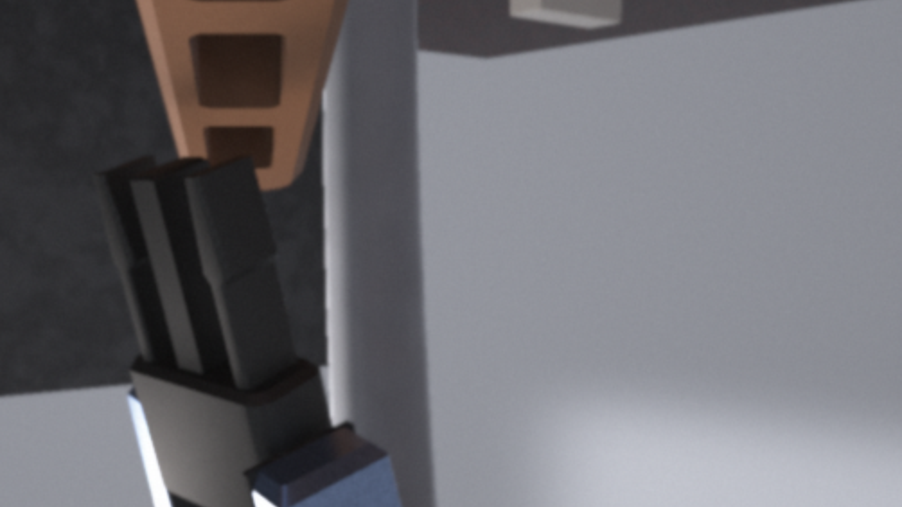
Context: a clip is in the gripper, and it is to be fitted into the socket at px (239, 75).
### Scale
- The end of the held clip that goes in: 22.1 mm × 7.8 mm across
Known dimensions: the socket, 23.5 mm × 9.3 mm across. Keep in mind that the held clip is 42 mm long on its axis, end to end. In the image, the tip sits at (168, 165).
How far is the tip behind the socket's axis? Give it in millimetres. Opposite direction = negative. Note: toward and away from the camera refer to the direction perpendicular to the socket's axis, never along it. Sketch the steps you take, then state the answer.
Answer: Tip at (168, 165), socket at (239, 75)
Gap along the axis ≈ 7.4 mm
Pushed straight in, it lands at (169, 100)
Its miss has a component of 26.3 px away from the viewer
Scale that way ≈ 2.91 px/mm
Offset = 26.3 / 2.91 = 9.0 mm
Final answer: +9.0
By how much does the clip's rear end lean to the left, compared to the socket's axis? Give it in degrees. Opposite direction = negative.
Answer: -14
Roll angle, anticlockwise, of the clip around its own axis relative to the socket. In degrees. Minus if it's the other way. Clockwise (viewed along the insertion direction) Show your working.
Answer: Across its tip, its midline runs from (140, 176) to (195, 155)
Matched to the socket, that would run from (133, 173) to (202, 157)
So it's rolled about 39° clockwise
Final answer: -39
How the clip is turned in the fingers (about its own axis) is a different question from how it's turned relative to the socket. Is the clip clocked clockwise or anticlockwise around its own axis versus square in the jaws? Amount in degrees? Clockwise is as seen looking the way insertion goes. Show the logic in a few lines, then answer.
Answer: Across its tip, its midline runs from (140, 176) to (195, 155)
Square in the fingers, that would run from (136, 176) to (199, 155)
So it's rolled about 13° clockwise
Final answer: 13° clockwise
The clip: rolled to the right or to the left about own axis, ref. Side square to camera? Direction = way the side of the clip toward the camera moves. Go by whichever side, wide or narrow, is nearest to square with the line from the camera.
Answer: right
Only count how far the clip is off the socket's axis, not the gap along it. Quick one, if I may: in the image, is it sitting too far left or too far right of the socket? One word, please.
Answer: left
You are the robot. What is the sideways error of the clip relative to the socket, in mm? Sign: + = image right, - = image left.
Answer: -7.5 mm
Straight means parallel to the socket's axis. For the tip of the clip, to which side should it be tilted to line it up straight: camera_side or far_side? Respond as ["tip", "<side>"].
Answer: ["tip", "far_side"]
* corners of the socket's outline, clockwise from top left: (187, 32), (290, 32), (280, 108), (199, 108)
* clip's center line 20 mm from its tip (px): (210, 331)
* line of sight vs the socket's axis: 71°
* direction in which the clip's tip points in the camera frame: [-0.22, -0.94, -0.26]
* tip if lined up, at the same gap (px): (239, 145)
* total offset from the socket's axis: 11.7 mm
